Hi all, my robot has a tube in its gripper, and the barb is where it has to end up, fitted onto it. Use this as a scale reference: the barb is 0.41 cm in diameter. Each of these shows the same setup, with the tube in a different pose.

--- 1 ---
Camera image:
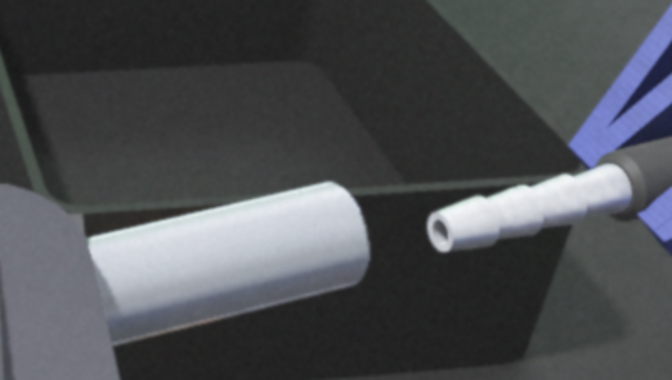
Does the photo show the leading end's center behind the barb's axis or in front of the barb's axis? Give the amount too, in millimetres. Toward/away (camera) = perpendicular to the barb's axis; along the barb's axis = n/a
Behind, 2.0 mm
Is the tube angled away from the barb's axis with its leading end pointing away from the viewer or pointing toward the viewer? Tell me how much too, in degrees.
Toward, 1°
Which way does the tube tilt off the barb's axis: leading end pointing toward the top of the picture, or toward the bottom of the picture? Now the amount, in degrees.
0°
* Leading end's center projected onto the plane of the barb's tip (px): (420, 213)
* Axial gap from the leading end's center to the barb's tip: 7.2 mm

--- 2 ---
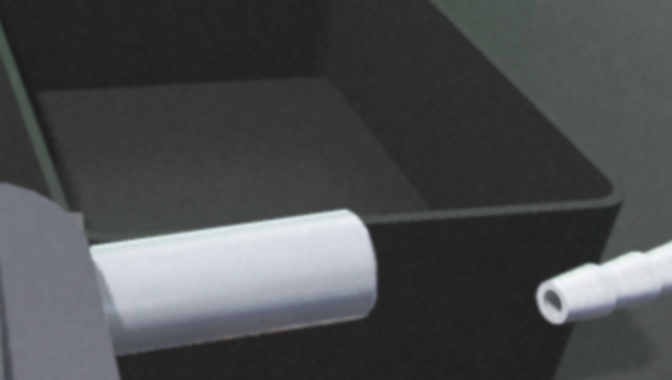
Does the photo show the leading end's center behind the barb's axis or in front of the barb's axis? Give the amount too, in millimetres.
Behind, 4.8 mm
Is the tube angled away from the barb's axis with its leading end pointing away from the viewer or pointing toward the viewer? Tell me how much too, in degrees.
Toward, 8°
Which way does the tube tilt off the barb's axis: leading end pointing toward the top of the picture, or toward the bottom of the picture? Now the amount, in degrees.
Down, 6°
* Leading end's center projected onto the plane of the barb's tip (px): (487, 229)
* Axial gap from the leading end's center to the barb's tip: 12.0 mm

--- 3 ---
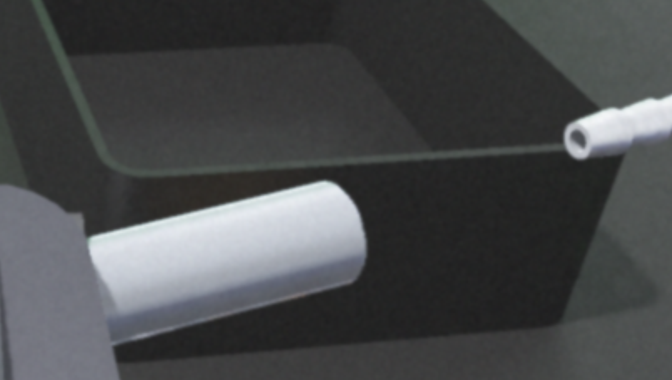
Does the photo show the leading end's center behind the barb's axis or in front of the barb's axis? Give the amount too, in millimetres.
In front, 2.4 mm
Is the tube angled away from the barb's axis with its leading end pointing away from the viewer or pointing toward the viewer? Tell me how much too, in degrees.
0°
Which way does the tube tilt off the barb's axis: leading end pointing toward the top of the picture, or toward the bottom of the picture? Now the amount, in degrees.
0°
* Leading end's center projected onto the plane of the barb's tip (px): (605, 165)
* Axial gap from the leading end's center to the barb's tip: 26.1 mm

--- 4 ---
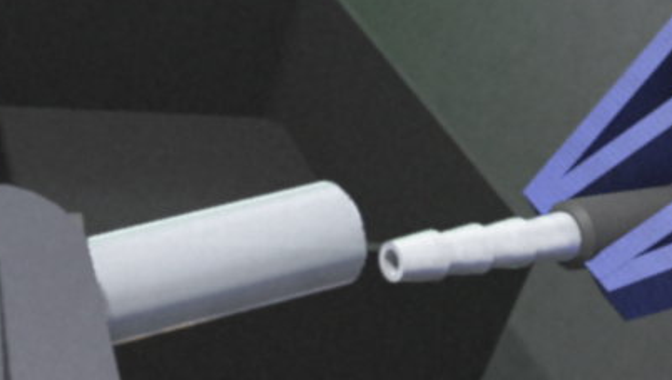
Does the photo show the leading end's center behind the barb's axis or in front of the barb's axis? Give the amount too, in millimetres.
Behind, 1.6 mm
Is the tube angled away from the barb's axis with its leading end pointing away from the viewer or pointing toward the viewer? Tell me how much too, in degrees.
Toward, 2°
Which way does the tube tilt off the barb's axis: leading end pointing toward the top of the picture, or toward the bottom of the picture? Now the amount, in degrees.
Up, 5°
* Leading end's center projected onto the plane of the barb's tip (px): (374, 227)
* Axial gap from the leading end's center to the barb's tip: 3.4 mm

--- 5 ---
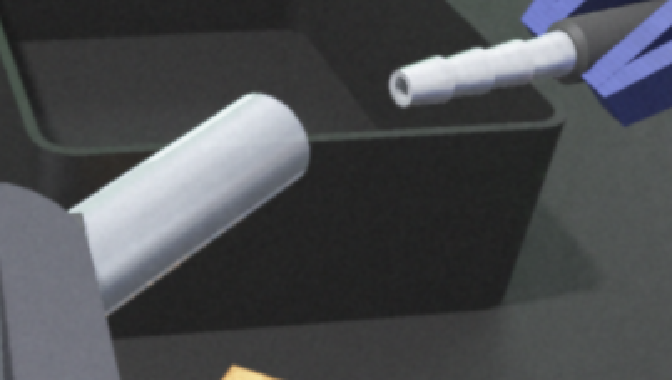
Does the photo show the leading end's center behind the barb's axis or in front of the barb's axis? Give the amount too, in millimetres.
Behind, 1.9 mm
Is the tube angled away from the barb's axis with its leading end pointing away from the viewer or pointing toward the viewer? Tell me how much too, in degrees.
Away, 16°
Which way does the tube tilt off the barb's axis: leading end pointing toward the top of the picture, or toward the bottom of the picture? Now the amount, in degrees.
Up, 17°
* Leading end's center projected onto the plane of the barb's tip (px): (392, 110)
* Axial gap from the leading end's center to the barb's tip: 12.1 mm

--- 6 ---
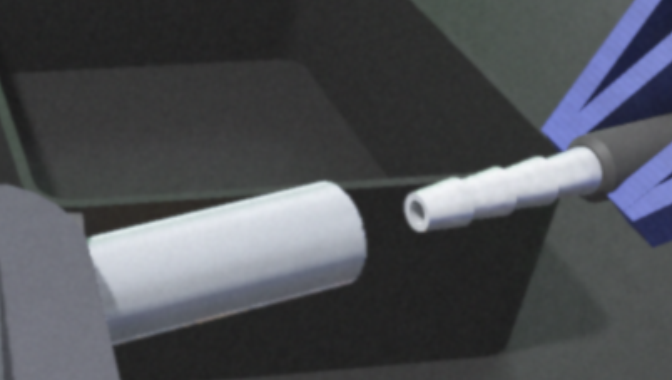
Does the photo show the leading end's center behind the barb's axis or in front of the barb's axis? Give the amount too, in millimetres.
0.0 mm
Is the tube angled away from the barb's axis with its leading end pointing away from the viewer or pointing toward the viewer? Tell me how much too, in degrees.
0°
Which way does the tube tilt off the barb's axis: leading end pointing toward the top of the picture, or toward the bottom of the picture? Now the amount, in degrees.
0°
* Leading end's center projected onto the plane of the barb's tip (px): (416, 212)
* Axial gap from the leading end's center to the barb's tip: 7.4 mm
